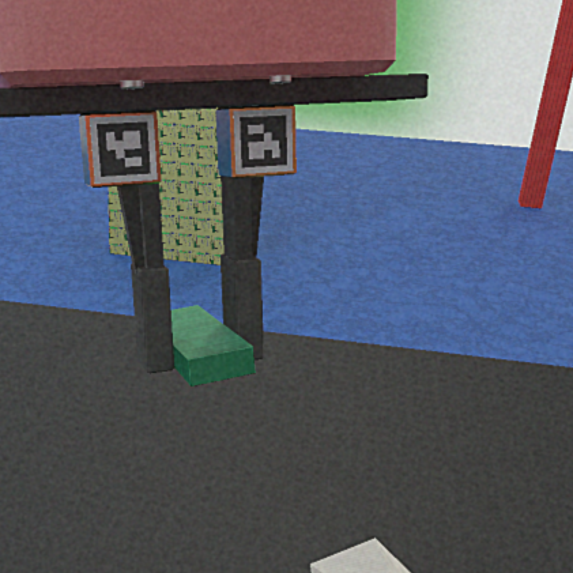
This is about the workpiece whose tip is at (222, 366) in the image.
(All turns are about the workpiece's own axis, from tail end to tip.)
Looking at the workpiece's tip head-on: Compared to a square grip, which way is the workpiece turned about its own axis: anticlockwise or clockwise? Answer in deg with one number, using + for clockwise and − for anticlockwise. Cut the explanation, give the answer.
-4.5
